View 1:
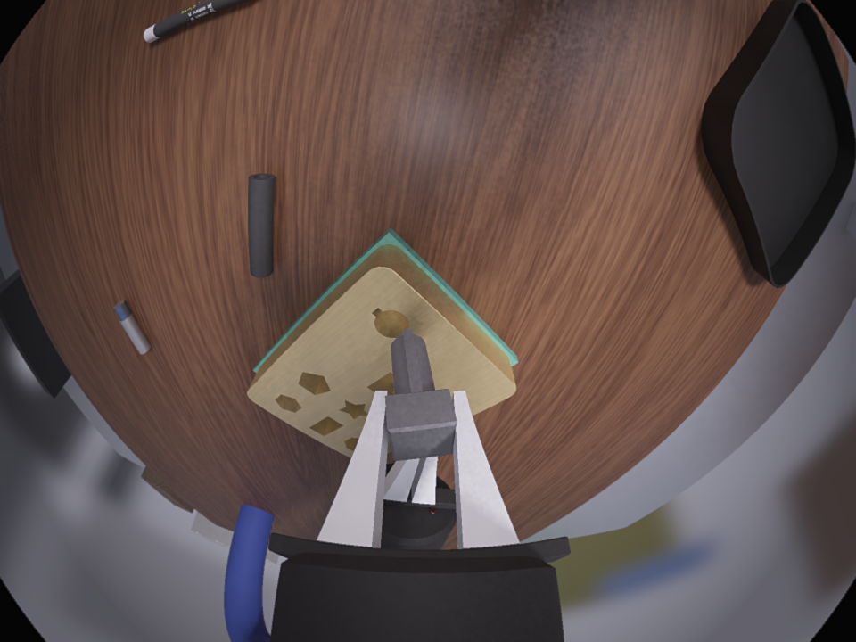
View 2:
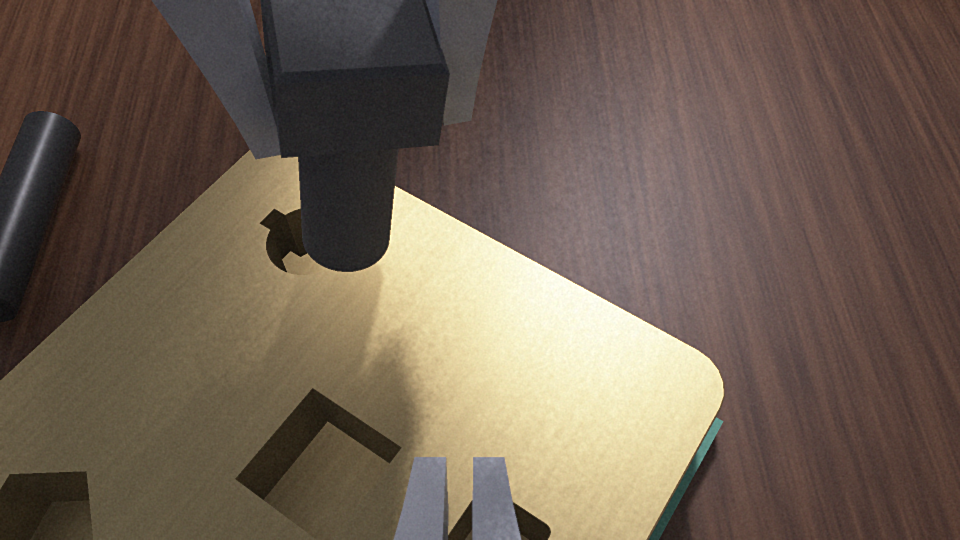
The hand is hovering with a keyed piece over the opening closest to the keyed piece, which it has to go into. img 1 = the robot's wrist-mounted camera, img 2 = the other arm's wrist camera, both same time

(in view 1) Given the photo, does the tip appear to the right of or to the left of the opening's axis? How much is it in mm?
9 mm right
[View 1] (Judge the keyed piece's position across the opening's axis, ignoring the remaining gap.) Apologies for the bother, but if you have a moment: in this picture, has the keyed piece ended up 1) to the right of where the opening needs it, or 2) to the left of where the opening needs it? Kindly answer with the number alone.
1
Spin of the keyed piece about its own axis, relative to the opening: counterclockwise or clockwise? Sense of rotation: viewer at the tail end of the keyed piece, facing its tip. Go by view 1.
Clockwise
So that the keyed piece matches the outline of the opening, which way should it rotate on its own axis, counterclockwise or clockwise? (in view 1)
Counterclockwise
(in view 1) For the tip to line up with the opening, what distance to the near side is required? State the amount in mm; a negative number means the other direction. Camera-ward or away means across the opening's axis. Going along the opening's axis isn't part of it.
6
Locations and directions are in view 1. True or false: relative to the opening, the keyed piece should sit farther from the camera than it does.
False
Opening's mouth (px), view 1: [391, 324]
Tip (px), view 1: [408, 347]
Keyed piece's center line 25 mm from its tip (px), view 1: [414, 389]
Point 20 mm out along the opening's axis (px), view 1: [386, 353]
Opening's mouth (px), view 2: [307, 240]
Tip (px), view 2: [346, 236]
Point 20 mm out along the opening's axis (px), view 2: [285, 176]
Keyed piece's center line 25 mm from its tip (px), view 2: [348, 145]
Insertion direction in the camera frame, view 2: [0.02, 0.54, 0.84]
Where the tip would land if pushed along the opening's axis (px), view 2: [352, 259]
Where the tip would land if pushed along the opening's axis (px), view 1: [409, 336]
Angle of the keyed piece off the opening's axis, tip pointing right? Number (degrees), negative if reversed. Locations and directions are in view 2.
-9
